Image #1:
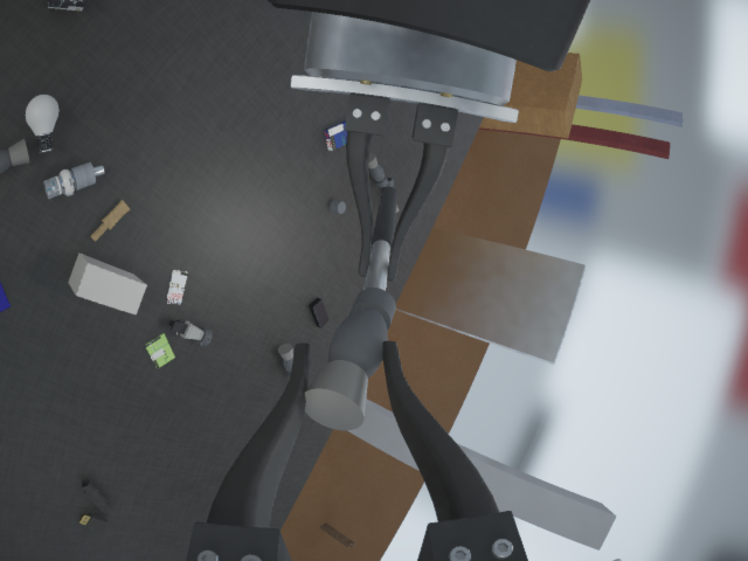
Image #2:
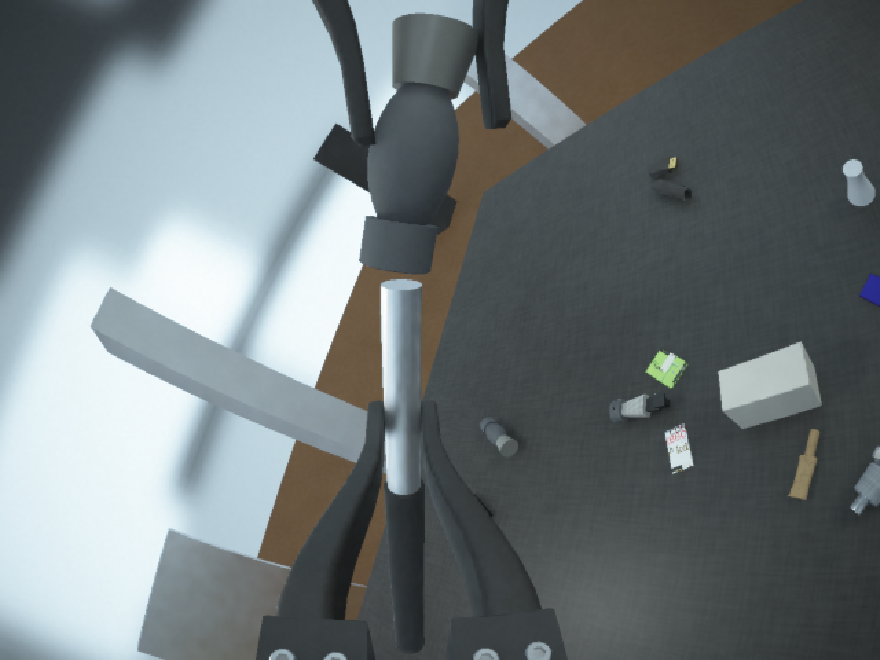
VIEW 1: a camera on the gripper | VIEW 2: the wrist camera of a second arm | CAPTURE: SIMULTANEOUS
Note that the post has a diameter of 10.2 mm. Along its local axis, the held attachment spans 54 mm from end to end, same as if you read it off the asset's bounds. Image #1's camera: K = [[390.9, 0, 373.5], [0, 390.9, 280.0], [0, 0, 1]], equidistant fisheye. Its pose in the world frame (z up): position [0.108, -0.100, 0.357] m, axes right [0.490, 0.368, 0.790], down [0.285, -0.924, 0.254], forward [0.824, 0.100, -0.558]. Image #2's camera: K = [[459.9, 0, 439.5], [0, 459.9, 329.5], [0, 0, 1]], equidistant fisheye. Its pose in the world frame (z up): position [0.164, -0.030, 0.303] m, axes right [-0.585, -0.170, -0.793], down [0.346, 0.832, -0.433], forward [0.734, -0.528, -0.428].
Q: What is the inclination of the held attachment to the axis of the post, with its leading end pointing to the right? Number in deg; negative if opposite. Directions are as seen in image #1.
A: 9
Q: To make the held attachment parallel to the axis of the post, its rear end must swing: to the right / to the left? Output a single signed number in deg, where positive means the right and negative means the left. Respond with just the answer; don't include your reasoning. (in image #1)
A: 9
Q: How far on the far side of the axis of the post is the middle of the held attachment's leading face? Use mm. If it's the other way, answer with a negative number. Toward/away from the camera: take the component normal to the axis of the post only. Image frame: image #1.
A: -9.9
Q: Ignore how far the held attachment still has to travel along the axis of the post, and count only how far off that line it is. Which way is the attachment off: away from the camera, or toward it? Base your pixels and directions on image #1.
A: toward
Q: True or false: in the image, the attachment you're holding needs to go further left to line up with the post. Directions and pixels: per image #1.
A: True
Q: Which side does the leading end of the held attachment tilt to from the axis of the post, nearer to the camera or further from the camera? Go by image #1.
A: Nearer
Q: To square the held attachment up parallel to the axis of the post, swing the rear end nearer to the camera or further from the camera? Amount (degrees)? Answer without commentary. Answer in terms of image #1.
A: 5° nearer
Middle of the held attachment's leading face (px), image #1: (376, 303)
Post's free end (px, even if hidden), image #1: (371, 312)
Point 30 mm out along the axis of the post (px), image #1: (363, 360)
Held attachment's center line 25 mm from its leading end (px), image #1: (358, 345)
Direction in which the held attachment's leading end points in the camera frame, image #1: [0.25, -0.55, 0.80]
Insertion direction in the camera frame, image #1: [0.09, -0.51, 0.86]
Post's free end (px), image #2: (401, 284)
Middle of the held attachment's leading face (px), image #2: (394, 266)
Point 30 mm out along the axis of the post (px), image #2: (402, 161)
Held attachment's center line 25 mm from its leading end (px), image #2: (413, 154)
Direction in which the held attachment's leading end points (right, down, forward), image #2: [-0.17, 0.95, 0.27]
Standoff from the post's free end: 7.0 mm
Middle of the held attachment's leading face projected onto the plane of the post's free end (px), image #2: (394, 296)
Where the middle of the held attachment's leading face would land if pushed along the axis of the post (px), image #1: (377, 294)
